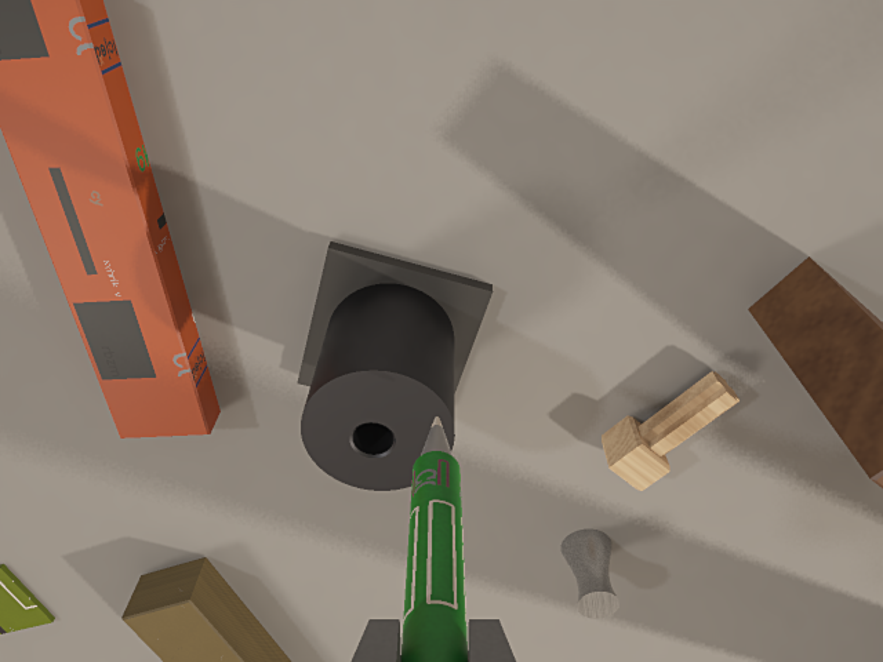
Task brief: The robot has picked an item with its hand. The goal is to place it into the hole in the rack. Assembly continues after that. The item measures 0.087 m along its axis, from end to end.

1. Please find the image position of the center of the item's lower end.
(437, 418)
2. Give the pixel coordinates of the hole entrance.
(372, 440)
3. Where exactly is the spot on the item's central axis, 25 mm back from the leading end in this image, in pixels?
(436, 490)
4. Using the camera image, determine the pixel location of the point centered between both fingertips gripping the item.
(434, 656)
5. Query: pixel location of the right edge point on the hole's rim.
(393, 442)
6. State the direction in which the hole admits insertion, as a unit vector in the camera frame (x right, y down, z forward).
[0.01, -0.52, 0.85]
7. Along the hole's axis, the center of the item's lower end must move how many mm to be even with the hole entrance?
7 mm
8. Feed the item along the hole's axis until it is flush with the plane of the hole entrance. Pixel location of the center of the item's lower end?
(437, 398)
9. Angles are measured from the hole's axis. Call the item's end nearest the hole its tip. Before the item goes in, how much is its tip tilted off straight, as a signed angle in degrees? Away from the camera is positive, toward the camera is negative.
+7°
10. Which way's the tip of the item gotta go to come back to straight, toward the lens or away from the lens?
Toward
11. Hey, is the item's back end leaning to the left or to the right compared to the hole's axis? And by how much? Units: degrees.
0°
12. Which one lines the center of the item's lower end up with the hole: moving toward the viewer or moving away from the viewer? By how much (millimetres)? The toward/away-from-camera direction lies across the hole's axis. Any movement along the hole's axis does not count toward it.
14 mm away
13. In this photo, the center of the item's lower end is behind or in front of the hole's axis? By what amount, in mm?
14 mm in front
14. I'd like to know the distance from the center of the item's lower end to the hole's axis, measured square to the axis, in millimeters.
19
